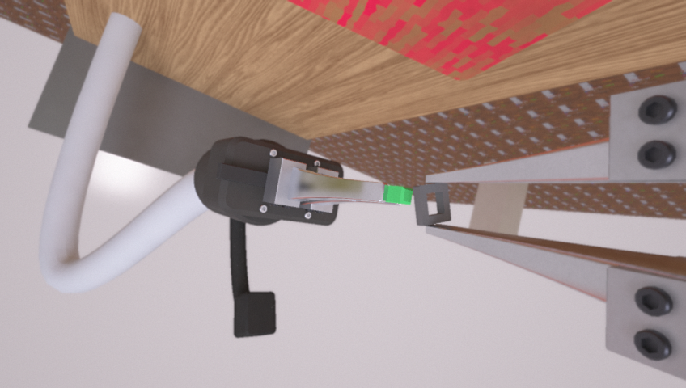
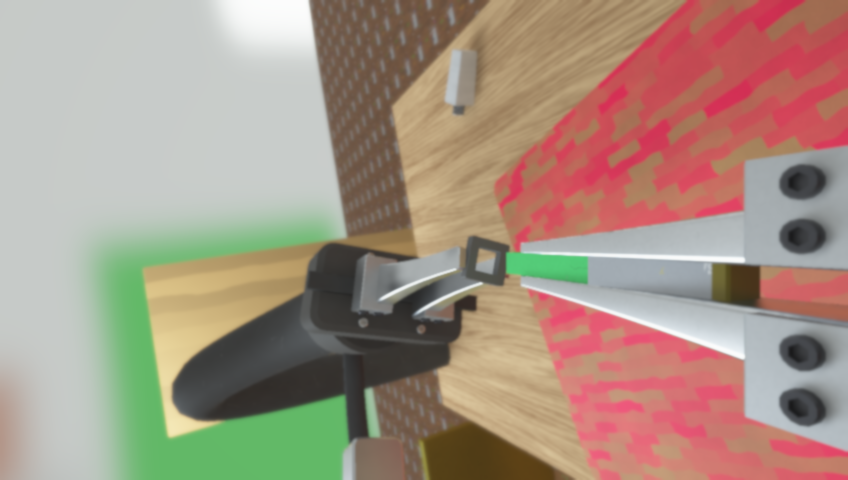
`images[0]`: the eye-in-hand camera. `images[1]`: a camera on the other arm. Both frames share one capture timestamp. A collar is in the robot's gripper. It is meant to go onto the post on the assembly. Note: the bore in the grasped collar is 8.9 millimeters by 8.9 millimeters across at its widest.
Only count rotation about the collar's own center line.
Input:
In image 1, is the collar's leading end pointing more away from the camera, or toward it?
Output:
away
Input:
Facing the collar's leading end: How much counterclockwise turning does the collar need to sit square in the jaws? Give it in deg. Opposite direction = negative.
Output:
4.3
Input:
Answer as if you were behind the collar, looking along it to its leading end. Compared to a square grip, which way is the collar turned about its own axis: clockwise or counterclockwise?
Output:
counterclockwise
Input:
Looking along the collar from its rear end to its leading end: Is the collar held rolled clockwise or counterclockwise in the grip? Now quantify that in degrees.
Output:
counterclockwise, 4.3°
